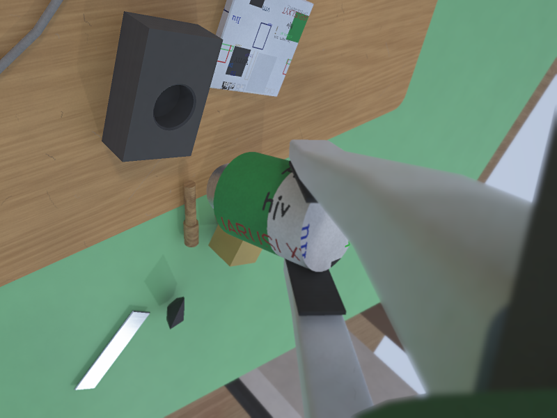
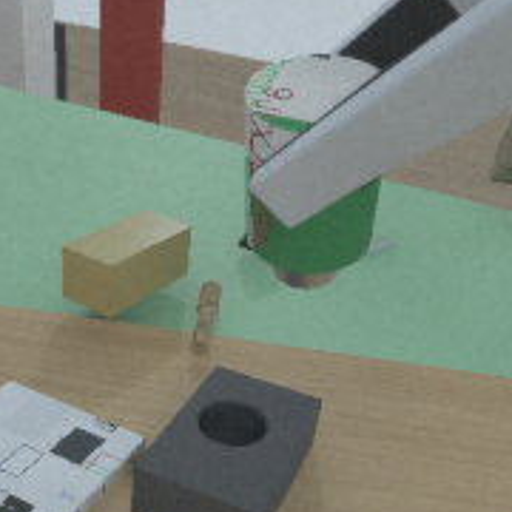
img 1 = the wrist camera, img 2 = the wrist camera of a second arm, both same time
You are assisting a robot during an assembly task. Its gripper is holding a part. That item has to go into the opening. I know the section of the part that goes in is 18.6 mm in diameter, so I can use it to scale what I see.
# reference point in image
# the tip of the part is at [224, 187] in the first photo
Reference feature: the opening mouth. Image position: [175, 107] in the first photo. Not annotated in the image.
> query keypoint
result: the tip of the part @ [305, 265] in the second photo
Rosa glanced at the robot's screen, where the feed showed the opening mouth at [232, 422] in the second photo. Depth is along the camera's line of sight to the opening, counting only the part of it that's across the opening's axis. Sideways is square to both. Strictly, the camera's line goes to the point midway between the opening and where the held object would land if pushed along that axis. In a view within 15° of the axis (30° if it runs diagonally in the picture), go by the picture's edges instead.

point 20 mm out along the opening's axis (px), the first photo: [201, 128]
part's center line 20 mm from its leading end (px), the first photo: [262, 200]
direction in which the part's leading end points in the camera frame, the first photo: [-0.75, -0.26, 0.61]
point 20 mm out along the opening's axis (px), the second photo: [240, 367]
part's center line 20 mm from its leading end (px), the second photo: [310, 205]
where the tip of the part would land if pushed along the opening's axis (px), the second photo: [277, 422]
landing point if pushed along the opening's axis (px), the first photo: [148, 122]

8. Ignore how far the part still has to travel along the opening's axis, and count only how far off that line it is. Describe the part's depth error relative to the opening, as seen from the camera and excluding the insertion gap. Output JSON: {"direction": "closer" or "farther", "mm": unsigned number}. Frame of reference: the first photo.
{"direction": "closer", "mm": 6}

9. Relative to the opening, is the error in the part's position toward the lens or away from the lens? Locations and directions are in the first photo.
Toward the lens

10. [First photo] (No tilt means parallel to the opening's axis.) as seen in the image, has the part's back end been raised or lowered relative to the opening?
it's been raised.

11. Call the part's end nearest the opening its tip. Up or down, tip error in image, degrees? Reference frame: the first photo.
Down 16°

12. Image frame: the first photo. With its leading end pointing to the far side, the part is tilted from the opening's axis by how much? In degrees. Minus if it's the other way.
10
